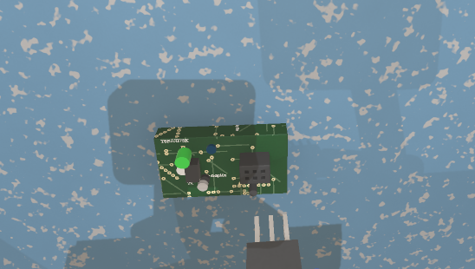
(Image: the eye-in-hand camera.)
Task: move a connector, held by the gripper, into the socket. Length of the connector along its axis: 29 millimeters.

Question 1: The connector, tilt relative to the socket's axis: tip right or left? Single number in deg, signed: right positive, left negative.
0

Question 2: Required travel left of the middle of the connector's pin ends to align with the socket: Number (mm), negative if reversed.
4.7

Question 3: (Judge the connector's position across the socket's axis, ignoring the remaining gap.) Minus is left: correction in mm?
-4.7 mm

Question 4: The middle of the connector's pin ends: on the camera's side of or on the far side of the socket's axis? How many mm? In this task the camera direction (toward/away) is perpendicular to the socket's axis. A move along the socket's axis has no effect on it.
35.0 mm to the camera's side

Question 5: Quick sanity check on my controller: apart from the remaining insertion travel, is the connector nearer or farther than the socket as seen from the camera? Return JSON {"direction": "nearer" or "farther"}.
{"direction": "nearer"}
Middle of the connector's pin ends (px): (271, 222)
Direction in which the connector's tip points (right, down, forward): [-0.04, -0.39, 0.92]
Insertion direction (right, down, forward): [-0.03, -0.38, 0.93]
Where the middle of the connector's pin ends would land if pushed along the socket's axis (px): (264, 104)
